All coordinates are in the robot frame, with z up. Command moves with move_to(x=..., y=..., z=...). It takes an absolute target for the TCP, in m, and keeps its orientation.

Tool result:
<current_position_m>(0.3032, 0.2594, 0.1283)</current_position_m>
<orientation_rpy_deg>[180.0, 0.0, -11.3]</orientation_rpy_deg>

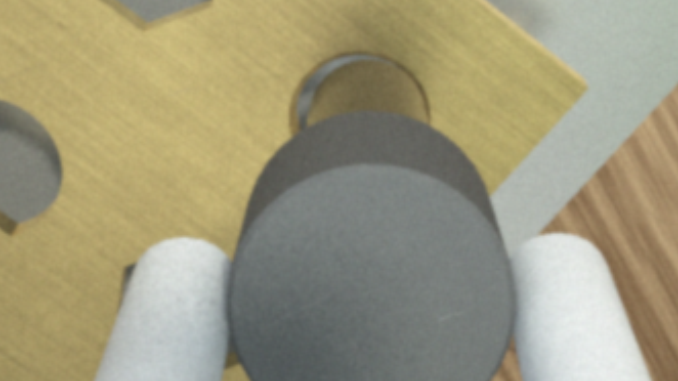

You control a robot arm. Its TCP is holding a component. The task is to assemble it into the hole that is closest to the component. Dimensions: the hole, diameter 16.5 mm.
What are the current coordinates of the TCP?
(0.3032, 0.2594, 0.1283)
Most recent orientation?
[180.0, 0.0, -11.3]
